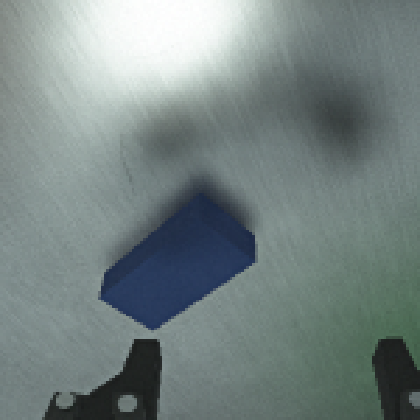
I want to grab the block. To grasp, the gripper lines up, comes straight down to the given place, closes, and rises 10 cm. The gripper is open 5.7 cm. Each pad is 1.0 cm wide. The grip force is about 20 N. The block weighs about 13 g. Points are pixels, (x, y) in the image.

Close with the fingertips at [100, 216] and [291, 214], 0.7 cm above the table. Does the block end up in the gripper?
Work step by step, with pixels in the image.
Way in: clear.
The fingers overlap it by 0.5 cm from their tips.
They meet a corner or a slope.
That's too steep for friction to hold.
Answer: No
